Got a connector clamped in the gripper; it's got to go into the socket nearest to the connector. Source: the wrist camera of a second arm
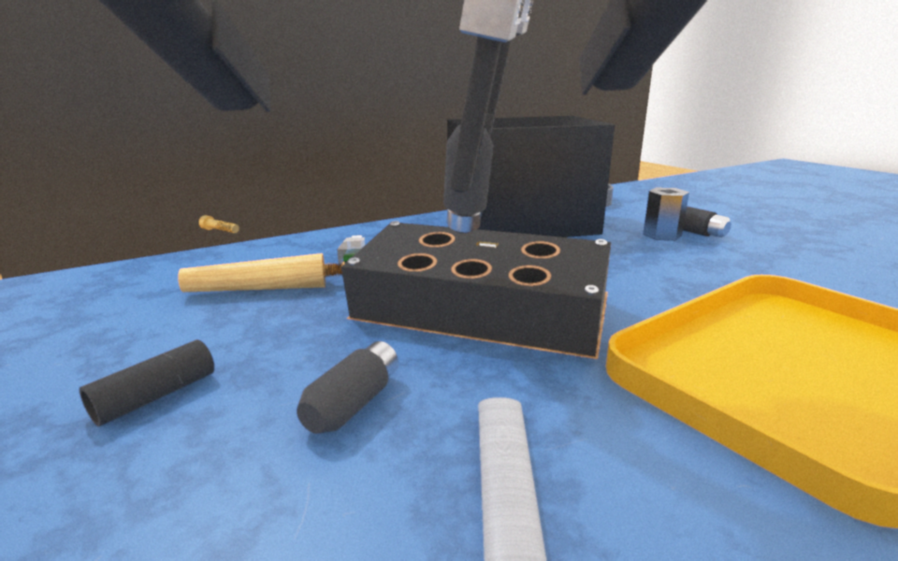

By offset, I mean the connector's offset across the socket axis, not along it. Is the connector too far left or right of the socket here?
left
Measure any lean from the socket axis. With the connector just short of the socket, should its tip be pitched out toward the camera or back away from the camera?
Out toward the camera
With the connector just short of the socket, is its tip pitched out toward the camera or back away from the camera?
Back away from the camera
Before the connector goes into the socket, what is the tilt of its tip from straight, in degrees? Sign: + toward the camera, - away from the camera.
-11°
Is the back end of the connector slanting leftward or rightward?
It slants rightward.
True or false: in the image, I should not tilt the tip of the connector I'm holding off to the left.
True
